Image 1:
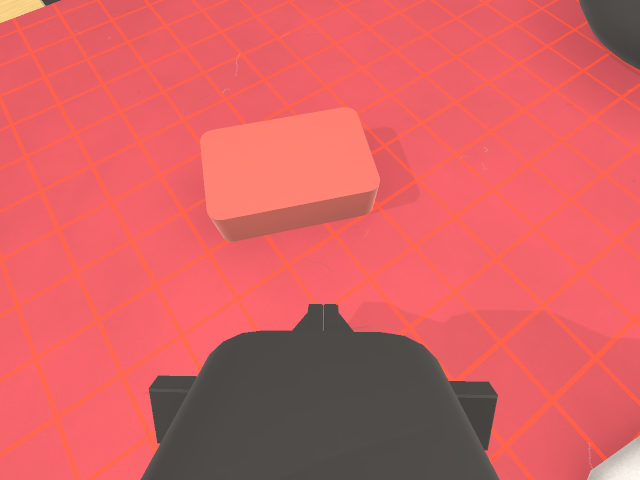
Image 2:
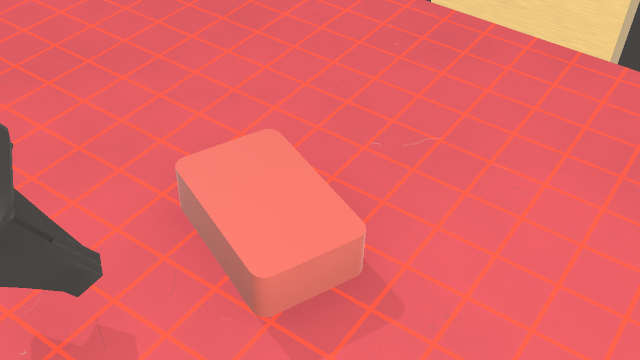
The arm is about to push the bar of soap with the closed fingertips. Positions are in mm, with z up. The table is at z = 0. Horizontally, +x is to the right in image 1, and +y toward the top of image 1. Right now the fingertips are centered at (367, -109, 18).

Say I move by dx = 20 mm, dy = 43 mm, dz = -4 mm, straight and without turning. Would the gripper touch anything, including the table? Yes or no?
No

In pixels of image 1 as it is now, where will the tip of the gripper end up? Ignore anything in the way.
(365, 229)

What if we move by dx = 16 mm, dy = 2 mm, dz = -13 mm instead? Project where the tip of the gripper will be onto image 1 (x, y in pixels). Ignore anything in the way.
(359, 319)

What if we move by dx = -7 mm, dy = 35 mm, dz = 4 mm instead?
(306, 238)
